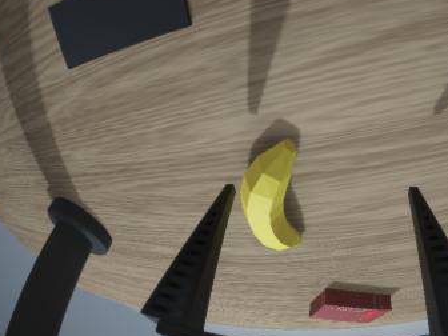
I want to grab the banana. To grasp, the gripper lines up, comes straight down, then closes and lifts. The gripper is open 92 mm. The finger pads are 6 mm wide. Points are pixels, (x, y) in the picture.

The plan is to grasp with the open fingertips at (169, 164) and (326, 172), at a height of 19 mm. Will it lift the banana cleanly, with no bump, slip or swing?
No
